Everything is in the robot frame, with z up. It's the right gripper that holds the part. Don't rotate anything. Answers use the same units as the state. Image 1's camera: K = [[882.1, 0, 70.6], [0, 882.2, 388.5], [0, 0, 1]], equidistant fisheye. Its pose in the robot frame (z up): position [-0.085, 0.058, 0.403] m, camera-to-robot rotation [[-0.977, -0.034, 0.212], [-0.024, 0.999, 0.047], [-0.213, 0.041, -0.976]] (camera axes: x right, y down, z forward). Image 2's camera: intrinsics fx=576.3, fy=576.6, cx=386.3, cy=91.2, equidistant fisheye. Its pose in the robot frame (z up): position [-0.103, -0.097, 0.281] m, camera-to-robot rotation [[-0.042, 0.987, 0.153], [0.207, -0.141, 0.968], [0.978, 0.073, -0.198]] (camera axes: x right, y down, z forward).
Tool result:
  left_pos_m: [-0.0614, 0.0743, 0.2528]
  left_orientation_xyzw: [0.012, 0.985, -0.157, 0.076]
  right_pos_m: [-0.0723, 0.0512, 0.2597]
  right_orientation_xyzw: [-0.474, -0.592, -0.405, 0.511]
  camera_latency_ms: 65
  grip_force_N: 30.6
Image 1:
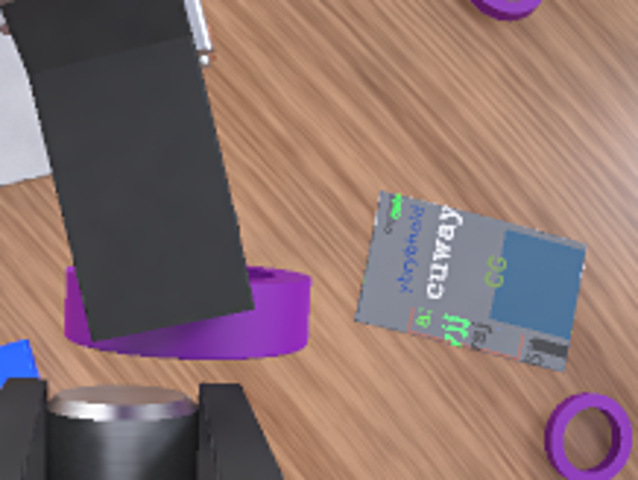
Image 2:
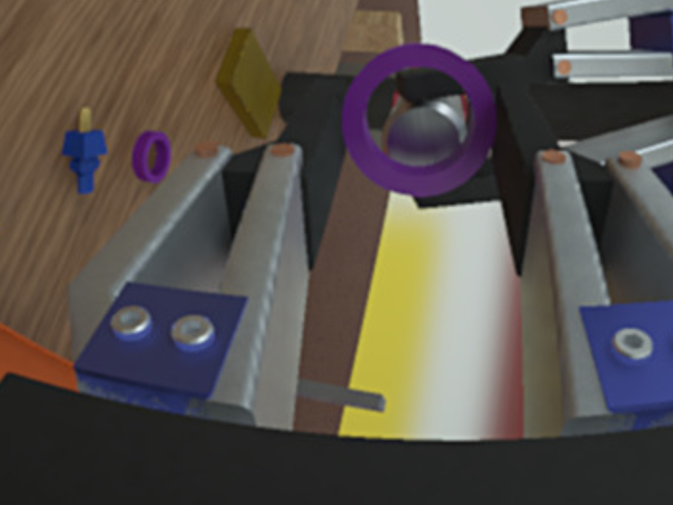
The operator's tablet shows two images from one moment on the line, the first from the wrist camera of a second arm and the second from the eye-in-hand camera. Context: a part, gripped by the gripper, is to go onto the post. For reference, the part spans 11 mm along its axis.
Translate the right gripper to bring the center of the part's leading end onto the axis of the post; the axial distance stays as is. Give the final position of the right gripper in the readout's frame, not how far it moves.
[-0.0621, 0.0514, 0.2613]
